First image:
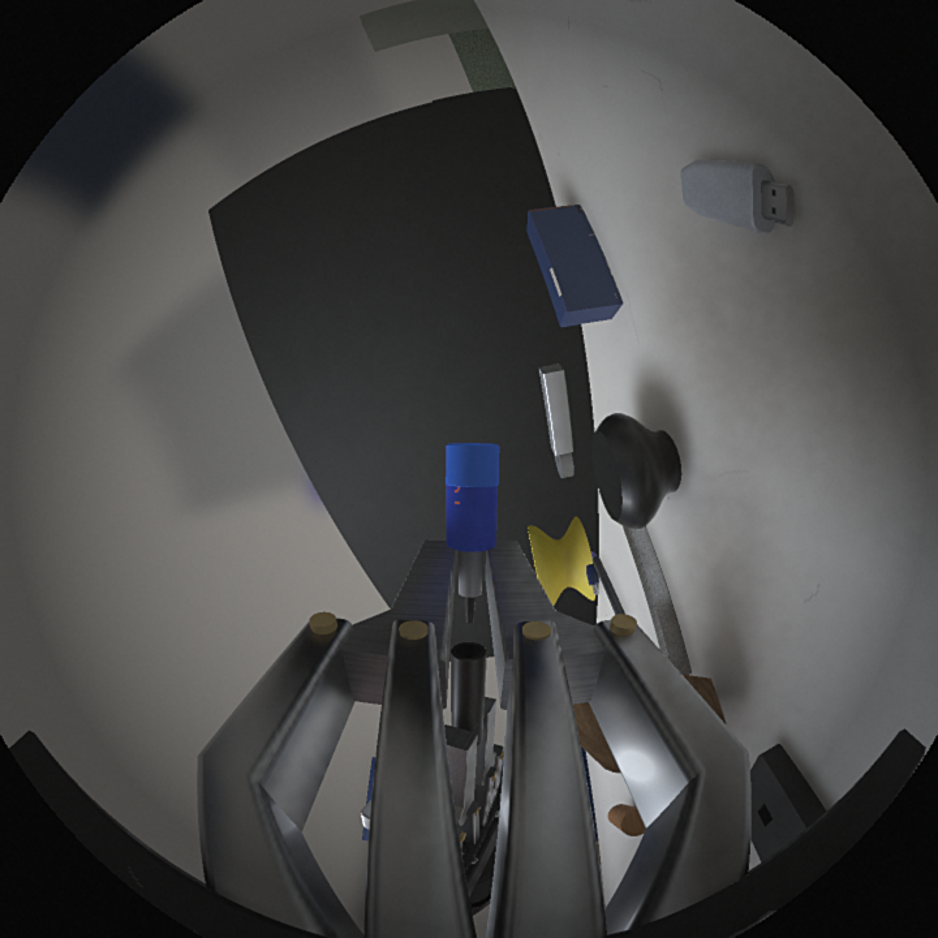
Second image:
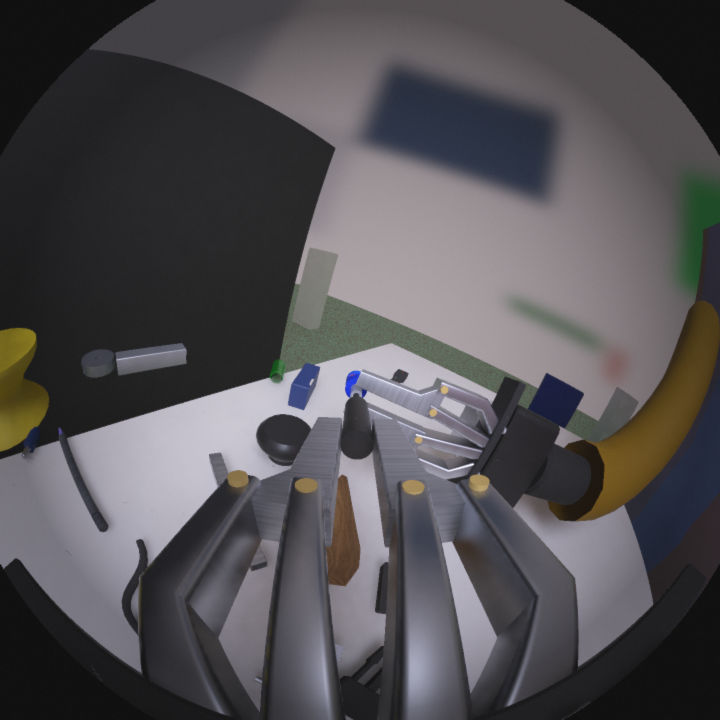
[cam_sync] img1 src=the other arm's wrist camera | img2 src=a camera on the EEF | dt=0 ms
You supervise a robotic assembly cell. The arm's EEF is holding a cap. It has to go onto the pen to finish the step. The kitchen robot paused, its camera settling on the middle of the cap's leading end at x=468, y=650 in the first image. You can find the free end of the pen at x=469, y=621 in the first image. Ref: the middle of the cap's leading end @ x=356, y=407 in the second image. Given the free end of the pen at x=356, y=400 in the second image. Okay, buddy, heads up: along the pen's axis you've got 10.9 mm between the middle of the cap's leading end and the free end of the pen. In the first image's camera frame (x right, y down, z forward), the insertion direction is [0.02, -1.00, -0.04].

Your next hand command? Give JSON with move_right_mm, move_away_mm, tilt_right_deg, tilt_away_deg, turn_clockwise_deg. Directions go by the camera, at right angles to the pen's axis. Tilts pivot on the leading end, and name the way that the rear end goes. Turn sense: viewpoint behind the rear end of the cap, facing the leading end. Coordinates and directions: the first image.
{"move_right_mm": 0.0, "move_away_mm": 0.0, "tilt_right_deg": 0, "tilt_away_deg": 0, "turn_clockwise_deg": 0}
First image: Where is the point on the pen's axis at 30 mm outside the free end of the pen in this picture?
x=467, y=694
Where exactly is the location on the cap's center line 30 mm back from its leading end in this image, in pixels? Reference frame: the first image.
x=467, y=715
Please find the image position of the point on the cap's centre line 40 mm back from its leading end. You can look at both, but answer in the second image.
x=357, y=442
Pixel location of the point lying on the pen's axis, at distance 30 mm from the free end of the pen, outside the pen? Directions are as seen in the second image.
x=356, y=420
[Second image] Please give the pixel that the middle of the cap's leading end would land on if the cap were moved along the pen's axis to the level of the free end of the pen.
x=356, y=400
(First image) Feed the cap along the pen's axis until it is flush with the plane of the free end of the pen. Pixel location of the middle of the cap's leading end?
x=469, y=621
